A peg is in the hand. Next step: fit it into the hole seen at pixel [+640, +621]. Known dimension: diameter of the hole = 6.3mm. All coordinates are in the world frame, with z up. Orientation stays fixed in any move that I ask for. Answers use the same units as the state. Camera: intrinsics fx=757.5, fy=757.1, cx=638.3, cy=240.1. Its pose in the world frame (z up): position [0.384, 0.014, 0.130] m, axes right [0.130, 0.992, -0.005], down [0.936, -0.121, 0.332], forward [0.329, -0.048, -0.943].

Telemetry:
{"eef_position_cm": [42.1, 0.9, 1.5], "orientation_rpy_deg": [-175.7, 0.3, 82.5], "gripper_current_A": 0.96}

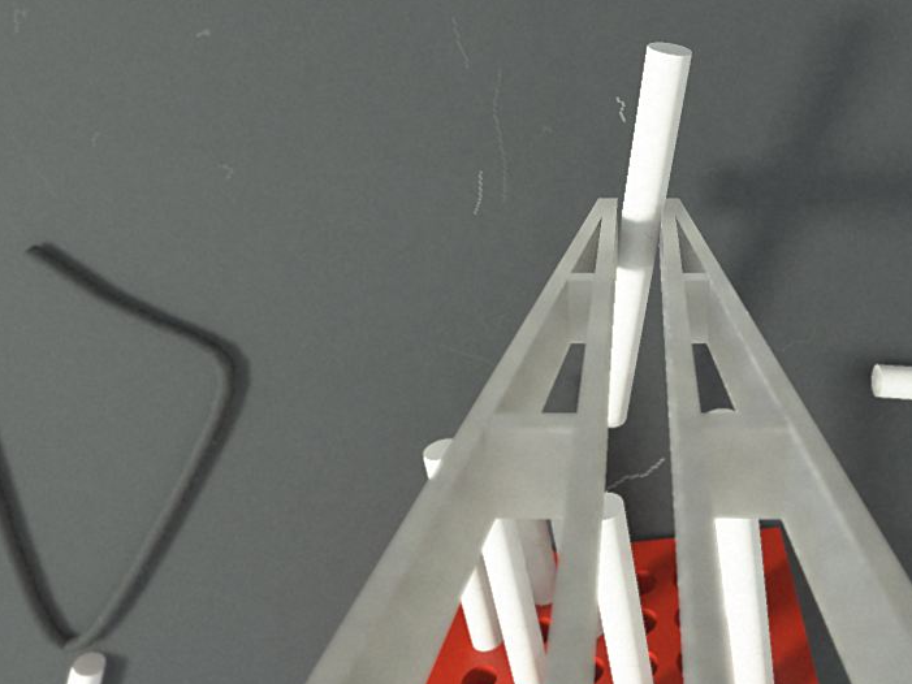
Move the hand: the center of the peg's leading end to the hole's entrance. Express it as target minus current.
[3.9, 0.0, 0.7]
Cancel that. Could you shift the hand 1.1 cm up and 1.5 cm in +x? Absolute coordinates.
[43.6, 0.9, 2.6]
